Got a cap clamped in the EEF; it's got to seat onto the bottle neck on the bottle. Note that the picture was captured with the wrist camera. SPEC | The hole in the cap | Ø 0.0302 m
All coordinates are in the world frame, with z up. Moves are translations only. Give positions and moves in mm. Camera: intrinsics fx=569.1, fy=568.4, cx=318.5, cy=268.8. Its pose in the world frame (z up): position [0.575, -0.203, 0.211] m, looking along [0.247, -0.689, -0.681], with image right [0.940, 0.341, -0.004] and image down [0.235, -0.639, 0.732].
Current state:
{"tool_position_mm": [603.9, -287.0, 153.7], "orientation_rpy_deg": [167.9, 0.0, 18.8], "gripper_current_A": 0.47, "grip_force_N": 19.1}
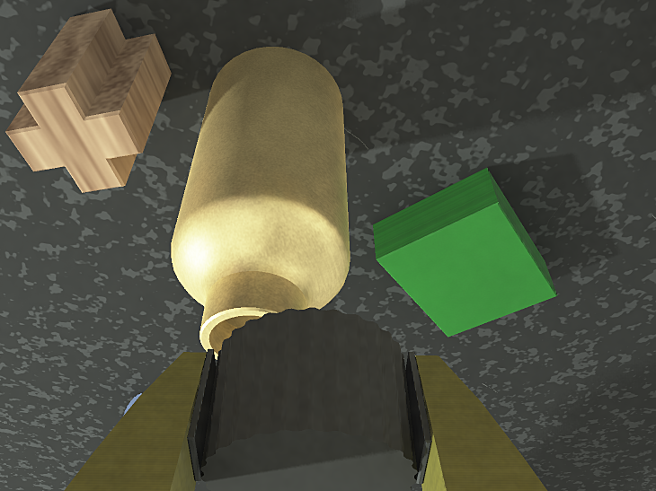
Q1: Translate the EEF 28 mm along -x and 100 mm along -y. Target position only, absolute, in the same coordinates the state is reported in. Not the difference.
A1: [575.9, -387.0, 153.7]
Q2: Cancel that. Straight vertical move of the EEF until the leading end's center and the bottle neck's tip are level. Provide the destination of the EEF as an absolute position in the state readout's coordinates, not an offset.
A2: [603.9, -287.0, 119.9]
